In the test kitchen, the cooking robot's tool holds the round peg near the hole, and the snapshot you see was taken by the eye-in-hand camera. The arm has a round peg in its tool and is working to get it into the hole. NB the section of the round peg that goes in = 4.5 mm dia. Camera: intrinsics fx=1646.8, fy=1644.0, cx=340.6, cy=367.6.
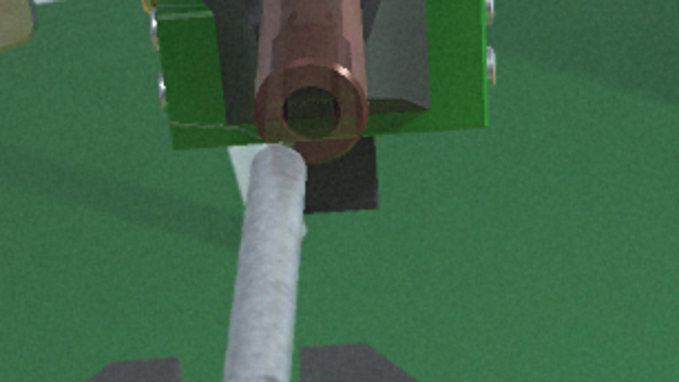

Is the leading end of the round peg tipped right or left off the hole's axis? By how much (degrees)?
Right, 2°
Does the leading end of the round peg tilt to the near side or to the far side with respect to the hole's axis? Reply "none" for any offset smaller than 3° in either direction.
Near side
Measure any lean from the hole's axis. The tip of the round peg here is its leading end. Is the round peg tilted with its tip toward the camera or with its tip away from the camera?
It's tilted 5° with its tip toward the camera.
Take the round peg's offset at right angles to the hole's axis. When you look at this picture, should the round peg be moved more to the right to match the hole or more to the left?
right
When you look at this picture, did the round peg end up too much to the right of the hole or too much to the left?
left
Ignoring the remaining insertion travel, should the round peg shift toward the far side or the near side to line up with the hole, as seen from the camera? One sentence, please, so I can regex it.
It should shift toward the near side.
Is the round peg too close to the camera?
No.
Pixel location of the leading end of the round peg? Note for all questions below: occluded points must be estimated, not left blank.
(278, 170)
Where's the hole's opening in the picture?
(310, 114)
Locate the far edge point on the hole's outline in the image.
(310, 141)
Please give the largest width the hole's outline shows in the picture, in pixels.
59 px
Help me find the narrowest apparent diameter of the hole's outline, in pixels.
55 px
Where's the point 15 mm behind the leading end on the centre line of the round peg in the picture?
(267, 273)
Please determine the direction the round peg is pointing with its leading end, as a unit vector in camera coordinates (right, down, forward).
[0.02, -0.60, 0.80]
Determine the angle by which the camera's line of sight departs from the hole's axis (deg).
23°
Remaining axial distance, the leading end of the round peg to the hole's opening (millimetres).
2 mm
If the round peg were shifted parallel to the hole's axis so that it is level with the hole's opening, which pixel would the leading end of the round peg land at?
(279, 158)
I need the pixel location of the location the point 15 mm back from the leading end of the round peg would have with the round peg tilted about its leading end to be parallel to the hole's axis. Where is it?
(274, 257)
